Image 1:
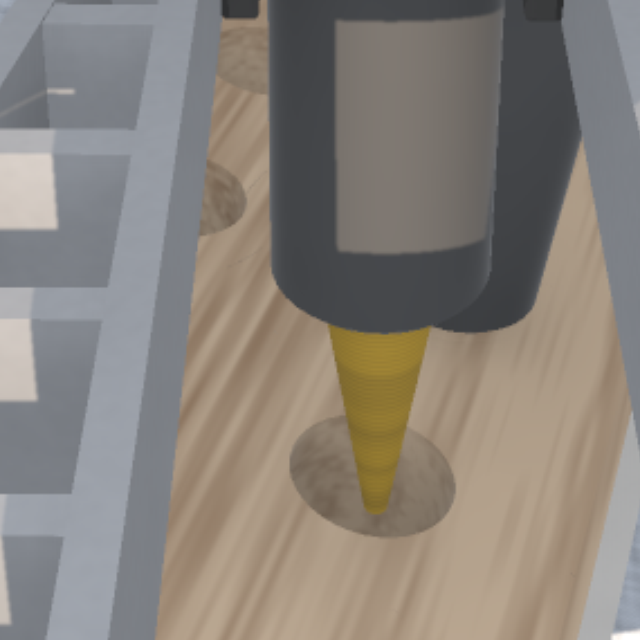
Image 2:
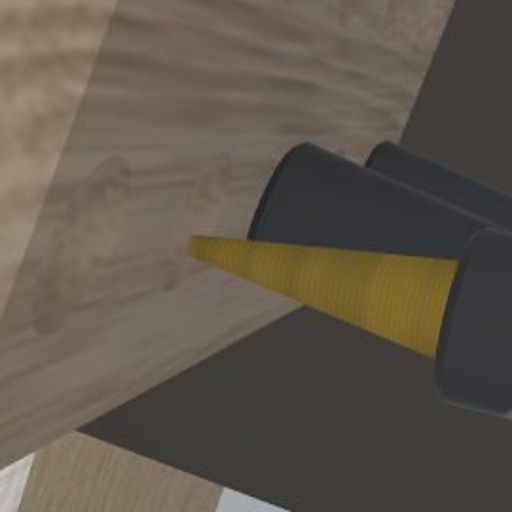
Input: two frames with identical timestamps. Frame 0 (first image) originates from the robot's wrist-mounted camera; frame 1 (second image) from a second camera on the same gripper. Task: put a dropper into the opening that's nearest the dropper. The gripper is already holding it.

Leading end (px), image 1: [375, 505]
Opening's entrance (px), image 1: [372, 473]
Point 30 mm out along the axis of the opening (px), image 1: [442, 195]
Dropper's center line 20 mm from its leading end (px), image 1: [379, 319]
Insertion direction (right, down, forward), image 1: [-0.19, 0.88, 0.43]
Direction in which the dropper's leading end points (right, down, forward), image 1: [-0.01, 0.89, 0.45]
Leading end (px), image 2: [191, 245]
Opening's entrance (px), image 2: [197, 222]
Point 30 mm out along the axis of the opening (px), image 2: [492, 344]
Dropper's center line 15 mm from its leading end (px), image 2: [352, 285]
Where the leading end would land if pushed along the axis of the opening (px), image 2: [176, 239]
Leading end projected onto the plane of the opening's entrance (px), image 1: [372, 517]
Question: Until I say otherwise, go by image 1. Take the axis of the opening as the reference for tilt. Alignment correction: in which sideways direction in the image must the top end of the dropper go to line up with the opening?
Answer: Right
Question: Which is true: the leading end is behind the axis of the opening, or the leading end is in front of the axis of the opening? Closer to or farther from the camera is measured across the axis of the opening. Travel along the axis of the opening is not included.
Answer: In front
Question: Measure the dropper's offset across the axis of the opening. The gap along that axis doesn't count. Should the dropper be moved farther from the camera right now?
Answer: Yes
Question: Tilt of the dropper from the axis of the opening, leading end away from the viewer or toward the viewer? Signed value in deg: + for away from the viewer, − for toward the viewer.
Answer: 2.6
